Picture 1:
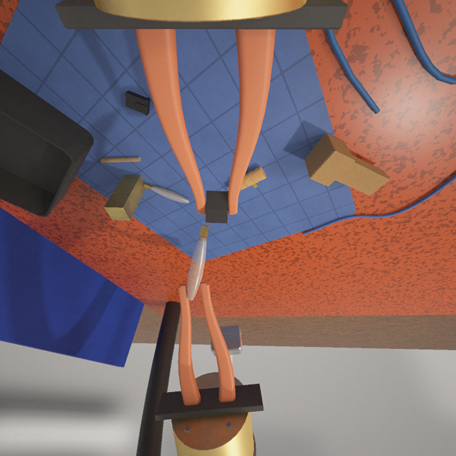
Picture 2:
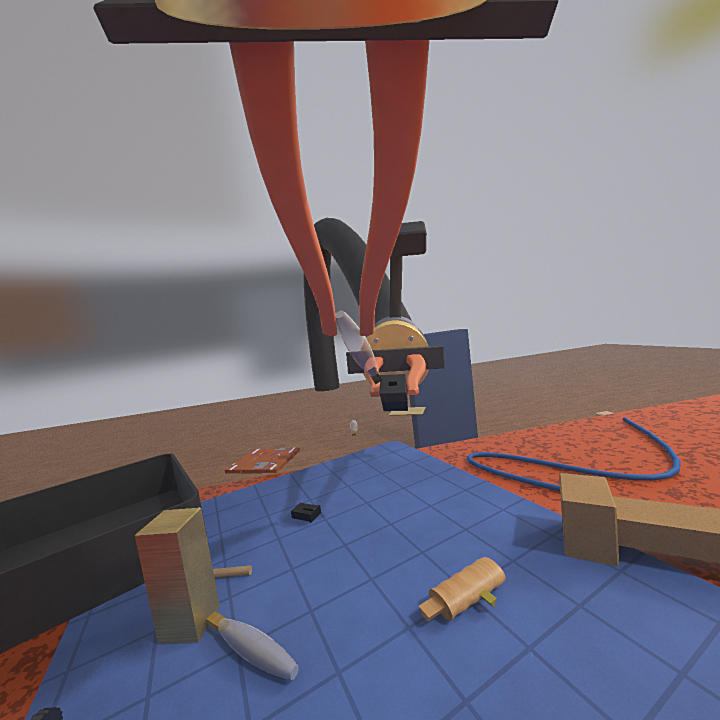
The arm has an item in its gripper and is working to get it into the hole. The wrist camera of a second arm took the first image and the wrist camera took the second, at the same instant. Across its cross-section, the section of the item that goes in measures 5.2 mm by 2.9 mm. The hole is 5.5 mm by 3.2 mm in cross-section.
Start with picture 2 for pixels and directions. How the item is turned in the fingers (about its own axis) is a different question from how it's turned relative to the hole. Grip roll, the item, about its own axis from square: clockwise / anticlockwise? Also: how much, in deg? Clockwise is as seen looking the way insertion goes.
Unclear from this view: somewhere between 6.0° clockwise and 27.0° anticlockwise. A closer look or another angle would help.
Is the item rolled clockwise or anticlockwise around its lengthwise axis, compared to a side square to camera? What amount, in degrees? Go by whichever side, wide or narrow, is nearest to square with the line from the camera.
Can't tell exactly from this view: probably between 18.0° clockwise and 15.0° anticlockwise. I'd look again from closer, or from another side.
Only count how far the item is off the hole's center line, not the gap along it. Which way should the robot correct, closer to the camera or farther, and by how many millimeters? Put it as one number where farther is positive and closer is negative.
-2 mm
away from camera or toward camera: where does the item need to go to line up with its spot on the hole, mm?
toward camera, 2 mm
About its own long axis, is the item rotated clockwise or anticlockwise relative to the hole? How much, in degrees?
Hard to tell from this view: probably between 4.0° clockwise and 29.0° anticlockwise. I'd look again from closer, or from another side.
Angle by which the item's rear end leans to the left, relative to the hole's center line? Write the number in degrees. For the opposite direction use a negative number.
10.1
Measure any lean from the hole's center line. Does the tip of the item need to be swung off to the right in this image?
No.
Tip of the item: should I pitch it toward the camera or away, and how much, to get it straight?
Away, 1.9°
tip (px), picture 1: (205, 225)
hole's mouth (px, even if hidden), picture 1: (216, 222)
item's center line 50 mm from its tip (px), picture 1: (193, 284)
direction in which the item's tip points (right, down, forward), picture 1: [0.21, -0.97, -0.13]
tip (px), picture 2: (378, 381)
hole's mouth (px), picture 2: (392, 383)
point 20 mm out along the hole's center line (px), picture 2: (389, 365)
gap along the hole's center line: 3 mm
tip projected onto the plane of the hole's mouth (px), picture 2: (378, 383)
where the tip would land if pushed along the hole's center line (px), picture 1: (205, 221)
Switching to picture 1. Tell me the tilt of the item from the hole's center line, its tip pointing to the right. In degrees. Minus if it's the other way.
10.3
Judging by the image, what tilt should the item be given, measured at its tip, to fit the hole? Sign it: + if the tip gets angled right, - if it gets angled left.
-10.3°
